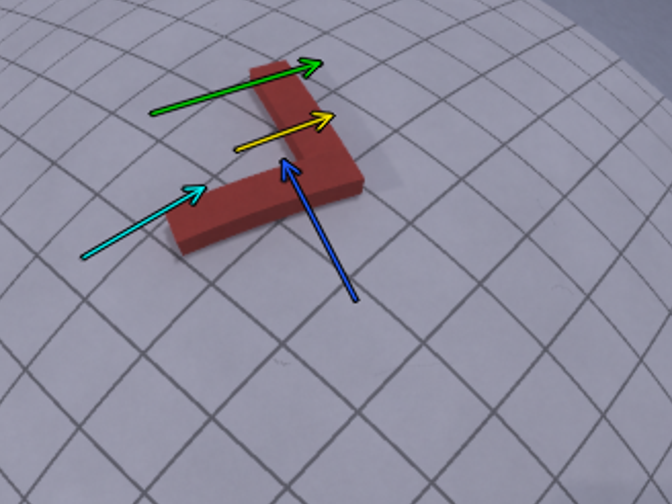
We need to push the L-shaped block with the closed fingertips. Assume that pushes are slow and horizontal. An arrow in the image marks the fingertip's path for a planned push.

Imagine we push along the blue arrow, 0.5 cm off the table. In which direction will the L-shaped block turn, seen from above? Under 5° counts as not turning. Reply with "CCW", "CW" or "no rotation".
no rotation
